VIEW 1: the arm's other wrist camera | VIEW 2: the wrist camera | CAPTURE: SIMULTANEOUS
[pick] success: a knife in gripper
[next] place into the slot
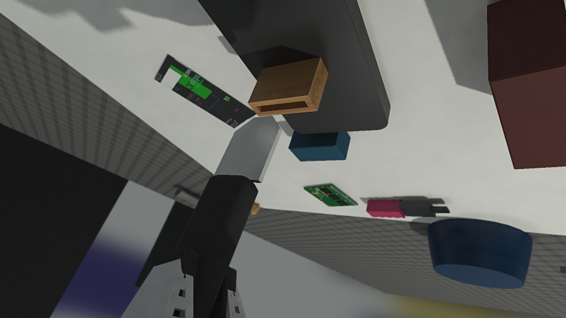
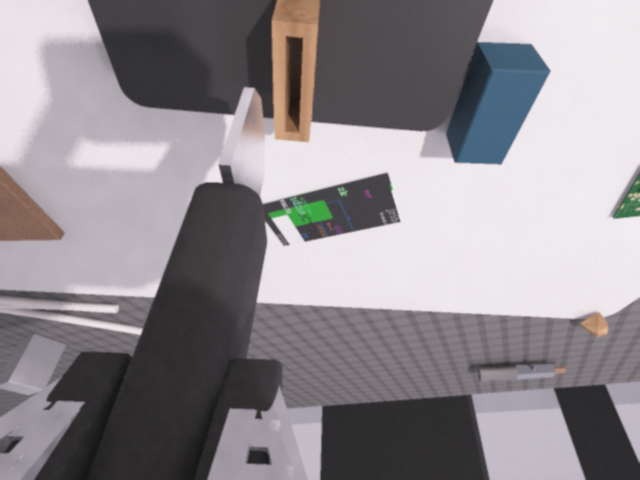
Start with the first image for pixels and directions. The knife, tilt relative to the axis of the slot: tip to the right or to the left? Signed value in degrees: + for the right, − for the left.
2

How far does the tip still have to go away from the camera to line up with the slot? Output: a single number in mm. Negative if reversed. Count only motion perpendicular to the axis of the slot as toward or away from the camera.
4

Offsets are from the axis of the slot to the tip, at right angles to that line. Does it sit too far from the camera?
No.

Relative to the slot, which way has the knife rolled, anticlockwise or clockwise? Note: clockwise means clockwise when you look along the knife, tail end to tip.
Anticlockwise

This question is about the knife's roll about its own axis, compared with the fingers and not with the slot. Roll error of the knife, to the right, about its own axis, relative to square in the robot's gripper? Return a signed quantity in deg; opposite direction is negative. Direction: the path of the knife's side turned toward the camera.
0

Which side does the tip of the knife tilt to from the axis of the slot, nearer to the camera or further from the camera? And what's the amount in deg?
0°
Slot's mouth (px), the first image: [281, 106]
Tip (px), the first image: [263, 117]
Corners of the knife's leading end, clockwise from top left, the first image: [254, 117], [272, 115], [273, 117], [255, 119]
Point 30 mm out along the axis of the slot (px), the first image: [261, 160]
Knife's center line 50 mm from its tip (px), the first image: [217, 222]
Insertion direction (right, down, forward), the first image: [0.28, -0.85, 0.44]
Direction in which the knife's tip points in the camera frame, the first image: [0.31, -0.84, 0.45]
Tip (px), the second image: [260, 116]
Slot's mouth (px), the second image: [293, 89]
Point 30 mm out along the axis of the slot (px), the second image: [282, 162]
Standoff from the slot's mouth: 12 mm
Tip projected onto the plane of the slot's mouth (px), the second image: [266, 91]
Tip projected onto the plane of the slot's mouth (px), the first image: [271, 96]

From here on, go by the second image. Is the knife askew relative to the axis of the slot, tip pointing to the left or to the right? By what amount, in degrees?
Right, 1°
